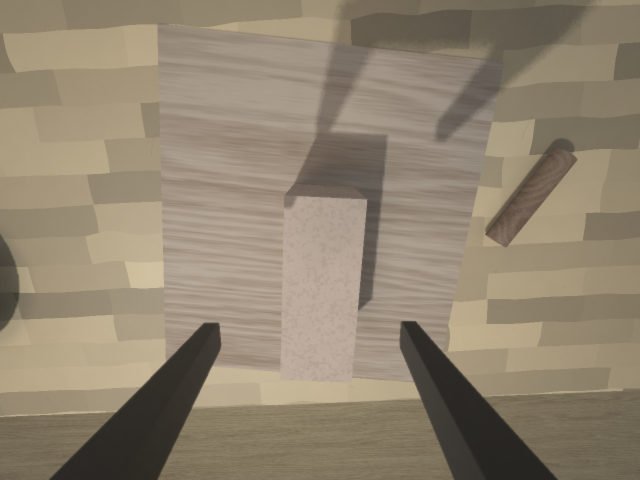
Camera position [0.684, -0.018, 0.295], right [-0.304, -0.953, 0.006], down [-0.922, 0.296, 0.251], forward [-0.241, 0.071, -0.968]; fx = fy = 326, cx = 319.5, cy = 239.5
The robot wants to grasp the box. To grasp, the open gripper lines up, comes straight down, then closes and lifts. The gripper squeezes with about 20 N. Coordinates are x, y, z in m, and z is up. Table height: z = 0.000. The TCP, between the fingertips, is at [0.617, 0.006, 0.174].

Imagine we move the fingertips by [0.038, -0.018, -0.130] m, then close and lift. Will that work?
Yes.

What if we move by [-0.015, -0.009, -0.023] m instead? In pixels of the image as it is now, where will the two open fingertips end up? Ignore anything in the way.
[263, 330] and [413, 329]

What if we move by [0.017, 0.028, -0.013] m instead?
[156, 303] and [323, 302]
